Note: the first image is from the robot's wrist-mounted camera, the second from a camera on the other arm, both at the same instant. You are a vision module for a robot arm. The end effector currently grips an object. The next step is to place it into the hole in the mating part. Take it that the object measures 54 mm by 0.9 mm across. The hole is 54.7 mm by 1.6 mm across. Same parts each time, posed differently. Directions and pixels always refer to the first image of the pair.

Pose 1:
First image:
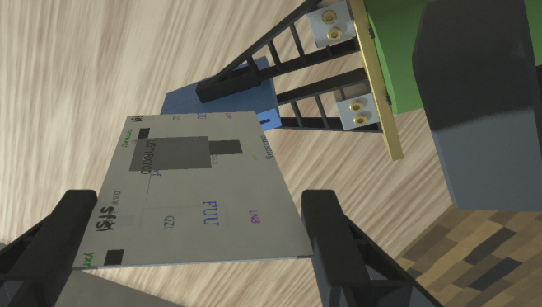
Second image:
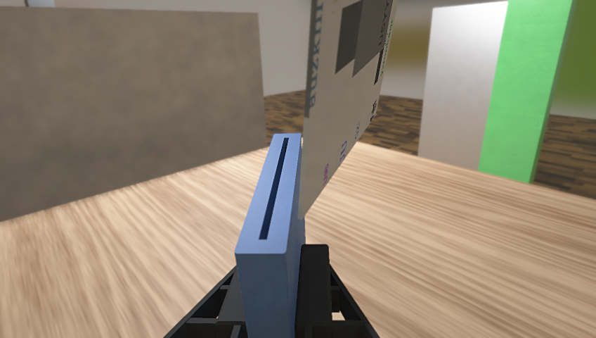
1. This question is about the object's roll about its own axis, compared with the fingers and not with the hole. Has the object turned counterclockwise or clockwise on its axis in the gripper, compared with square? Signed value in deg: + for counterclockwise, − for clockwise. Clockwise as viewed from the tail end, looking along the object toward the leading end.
-1

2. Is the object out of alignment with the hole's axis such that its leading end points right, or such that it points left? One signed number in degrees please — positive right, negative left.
-5

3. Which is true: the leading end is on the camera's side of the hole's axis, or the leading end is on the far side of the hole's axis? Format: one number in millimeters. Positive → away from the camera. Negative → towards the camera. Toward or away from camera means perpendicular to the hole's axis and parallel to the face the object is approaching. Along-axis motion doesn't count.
-14

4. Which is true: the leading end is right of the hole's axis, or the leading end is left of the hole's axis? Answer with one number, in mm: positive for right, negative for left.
-10

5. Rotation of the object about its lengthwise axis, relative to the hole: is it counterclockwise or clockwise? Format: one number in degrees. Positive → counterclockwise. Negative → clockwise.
-23

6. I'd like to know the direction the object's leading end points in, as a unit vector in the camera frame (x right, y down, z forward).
[-0.05, -0.37, 0.93]

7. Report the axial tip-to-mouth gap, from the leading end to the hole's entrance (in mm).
4

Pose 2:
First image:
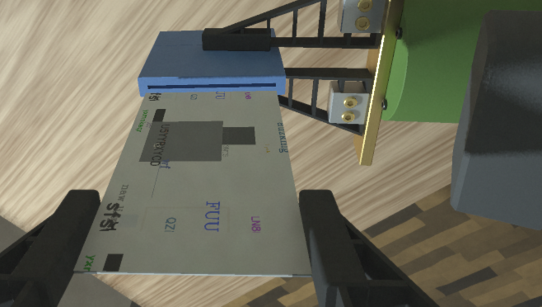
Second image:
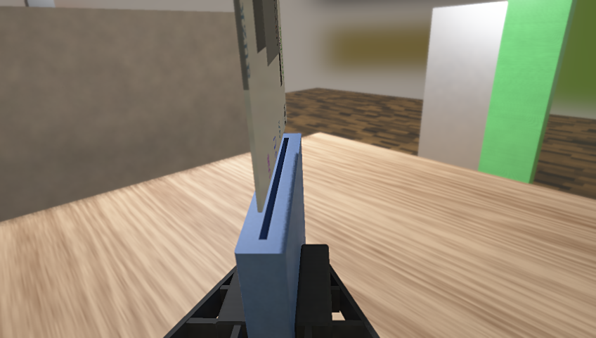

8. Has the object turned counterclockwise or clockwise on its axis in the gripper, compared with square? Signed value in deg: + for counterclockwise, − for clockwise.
0

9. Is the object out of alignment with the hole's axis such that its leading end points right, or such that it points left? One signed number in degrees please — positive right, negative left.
0

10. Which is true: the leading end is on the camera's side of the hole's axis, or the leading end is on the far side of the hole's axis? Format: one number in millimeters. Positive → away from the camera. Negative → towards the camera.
0

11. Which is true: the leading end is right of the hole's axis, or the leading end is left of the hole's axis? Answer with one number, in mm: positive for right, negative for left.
0

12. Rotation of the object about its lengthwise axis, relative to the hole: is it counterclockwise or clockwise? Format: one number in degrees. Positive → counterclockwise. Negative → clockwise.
0

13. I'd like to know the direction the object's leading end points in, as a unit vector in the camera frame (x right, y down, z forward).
[0.05, -0.51, 0.86]

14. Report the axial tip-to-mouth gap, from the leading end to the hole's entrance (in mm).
6

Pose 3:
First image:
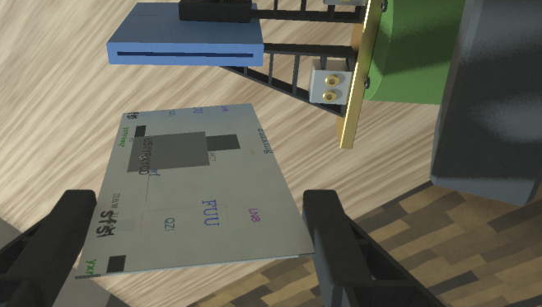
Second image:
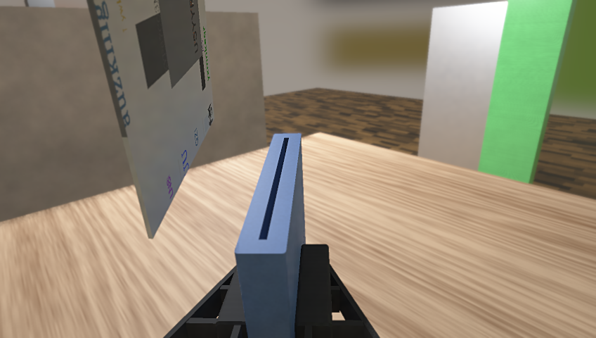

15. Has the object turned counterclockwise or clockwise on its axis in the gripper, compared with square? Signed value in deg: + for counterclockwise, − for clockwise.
0

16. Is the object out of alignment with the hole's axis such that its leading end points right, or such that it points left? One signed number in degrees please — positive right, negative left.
-6

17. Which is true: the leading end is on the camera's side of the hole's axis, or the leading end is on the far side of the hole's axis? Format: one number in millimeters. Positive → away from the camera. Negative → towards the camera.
+22

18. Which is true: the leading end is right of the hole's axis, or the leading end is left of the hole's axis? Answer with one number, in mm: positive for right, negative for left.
+6

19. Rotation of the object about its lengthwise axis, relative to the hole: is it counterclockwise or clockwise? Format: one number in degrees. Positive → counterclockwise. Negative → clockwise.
+2

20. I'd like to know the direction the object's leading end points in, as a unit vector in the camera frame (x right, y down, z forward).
[-0.08, -0.41, 0.91]

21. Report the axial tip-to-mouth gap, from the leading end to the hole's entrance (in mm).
4

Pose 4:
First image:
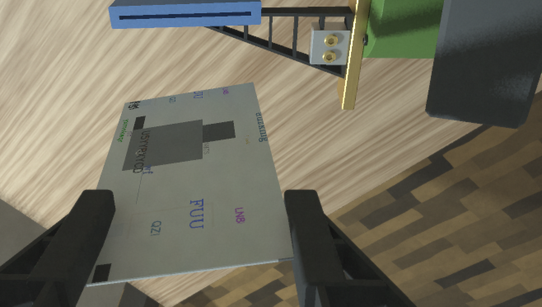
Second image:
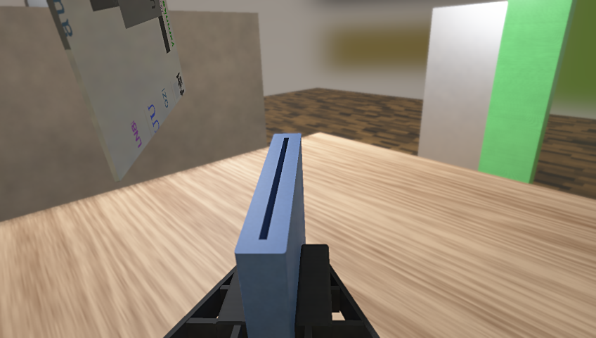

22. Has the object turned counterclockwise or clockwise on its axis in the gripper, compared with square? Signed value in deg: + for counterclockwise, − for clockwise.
+7

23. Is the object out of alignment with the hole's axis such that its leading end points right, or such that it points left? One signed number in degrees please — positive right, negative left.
-4

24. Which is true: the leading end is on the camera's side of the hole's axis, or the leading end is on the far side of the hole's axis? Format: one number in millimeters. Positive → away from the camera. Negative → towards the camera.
+26

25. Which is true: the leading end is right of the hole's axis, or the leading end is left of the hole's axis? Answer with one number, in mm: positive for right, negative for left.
+10

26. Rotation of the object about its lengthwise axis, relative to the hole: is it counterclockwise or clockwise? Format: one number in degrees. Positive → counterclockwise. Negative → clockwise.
+7

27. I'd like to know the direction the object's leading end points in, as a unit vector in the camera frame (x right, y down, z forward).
[-0.02, -0.51, 0.86]

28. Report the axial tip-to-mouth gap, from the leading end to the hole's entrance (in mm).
15

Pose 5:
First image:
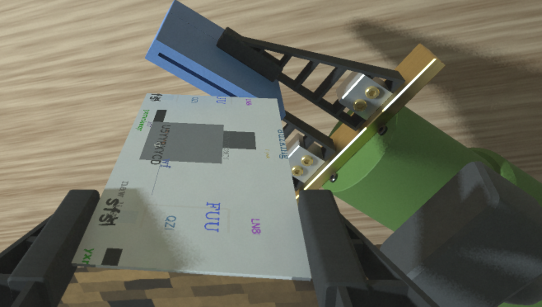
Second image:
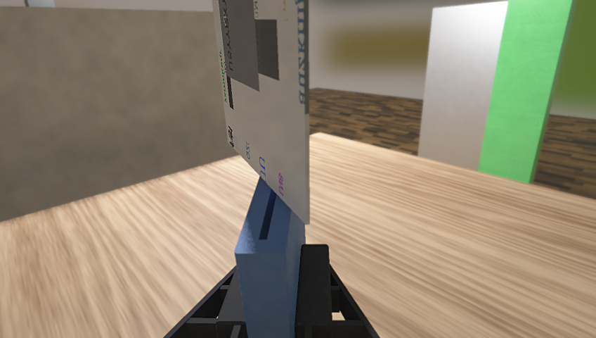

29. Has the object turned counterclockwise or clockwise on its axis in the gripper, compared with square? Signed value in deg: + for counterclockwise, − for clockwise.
-4

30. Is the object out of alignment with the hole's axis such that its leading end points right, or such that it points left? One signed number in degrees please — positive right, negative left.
0

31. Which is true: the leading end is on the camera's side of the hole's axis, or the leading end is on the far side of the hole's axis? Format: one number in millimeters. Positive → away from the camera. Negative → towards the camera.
+5

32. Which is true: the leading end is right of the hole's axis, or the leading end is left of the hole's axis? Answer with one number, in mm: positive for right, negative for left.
-2

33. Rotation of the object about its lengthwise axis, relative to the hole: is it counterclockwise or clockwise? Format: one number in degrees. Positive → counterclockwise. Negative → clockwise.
+30

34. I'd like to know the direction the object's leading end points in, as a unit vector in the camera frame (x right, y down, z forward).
[0.06, -0.48, 0.87]

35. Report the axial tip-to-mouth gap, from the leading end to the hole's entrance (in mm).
0

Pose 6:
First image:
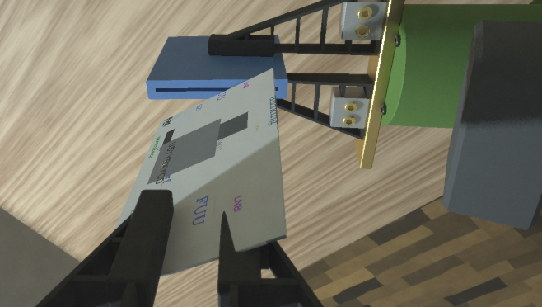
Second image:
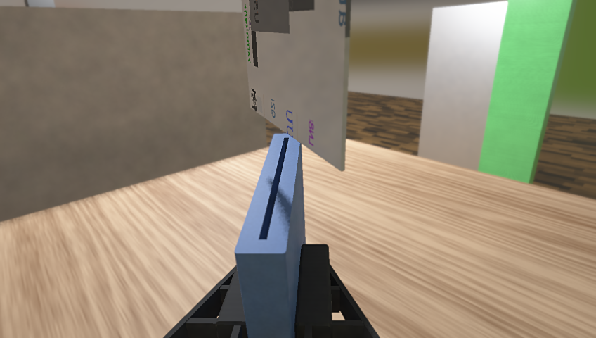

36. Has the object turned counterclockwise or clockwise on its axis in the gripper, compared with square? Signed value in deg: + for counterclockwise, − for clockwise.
+28

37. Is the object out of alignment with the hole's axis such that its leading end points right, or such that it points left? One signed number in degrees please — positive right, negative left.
+2

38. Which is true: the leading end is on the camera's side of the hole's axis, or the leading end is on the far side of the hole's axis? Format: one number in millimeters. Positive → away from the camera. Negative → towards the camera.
-3

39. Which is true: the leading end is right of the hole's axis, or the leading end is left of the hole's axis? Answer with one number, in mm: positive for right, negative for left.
0

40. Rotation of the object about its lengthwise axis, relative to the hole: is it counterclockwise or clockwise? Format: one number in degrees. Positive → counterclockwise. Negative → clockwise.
+28

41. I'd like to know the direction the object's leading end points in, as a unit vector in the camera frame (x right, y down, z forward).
[0.11, -0.48, 0.87]

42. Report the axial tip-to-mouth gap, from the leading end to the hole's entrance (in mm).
12
